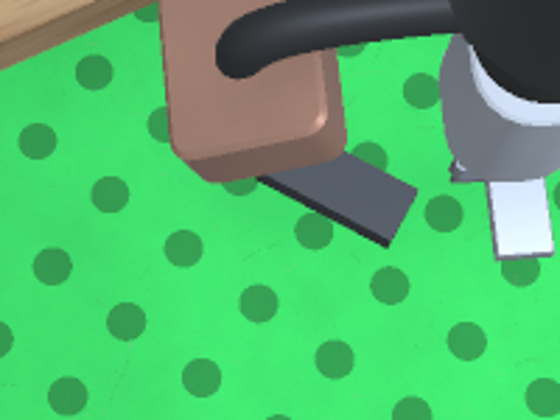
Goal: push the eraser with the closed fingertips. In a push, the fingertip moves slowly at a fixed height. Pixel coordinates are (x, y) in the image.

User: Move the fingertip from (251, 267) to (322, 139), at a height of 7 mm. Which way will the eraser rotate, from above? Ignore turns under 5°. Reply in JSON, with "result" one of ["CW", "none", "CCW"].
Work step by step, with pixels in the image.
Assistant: In the image, it goes mostly up.
The center of mass is at (336, 184).
The push's line passes left of the center of mass.
Pushing up, left of the center of mass, turns it clockwise.
Answer: {"result": "CW"}
